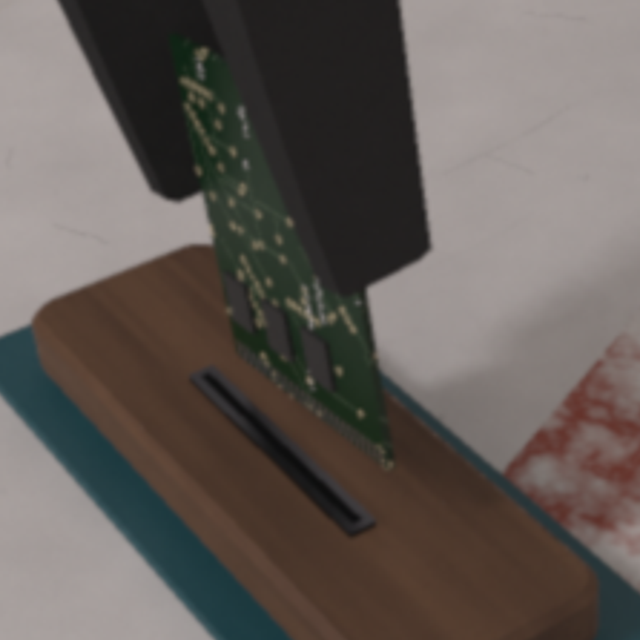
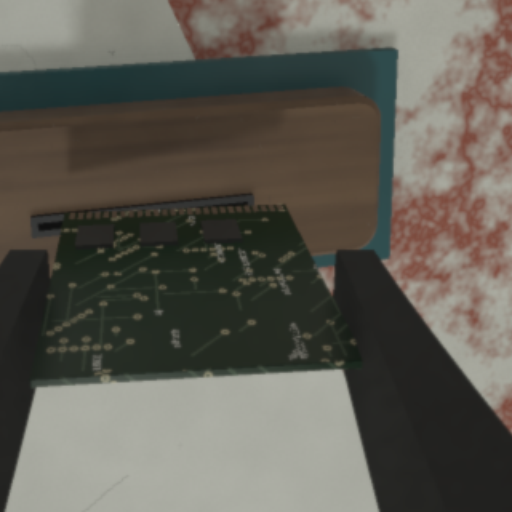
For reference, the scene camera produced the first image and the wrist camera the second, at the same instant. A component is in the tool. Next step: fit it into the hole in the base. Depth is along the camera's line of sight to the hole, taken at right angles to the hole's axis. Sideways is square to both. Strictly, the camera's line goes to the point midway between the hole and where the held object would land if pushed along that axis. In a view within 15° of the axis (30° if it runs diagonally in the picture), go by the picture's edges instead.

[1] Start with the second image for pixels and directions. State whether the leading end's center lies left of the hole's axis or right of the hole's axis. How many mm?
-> right, 7.3 mm

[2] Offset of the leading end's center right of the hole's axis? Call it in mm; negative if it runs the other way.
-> +7.3

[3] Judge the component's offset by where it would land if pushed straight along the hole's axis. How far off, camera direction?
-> 2.5 mm too close to the camera.

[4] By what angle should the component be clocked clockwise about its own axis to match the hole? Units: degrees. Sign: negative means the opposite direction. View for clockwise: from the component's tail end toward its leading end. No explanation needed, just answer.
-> -1

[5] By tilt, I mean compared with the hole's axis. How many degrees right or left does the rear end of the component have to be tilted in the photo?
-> 7° right.
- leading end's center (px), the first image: (312, 408)
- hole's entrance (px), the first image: (277, 444)
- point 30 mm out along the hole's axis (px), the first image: (259, 311)
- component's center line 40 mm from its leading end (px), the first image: (273, 209)
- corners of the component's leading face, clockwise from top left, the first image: (238, 356), (246, 353), (393, 466), (386, 470)
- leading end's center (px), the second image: (176, 211)
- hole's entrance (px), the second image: (145, 216)
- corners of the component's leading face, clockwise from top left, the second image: (67, 212), (282, 203), (281, 209), (67, 218)
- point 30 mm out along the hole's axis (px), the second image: (166, 271)
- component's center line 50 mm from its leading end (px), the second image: (193, 324)
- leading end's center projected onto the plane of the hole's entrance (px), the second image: (168, 196)
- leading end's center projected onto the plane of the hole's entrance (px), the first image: (316, 450)

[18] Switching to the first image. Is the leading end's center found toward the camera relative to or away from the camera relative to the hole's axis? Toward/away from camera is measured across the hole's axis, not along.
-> toward
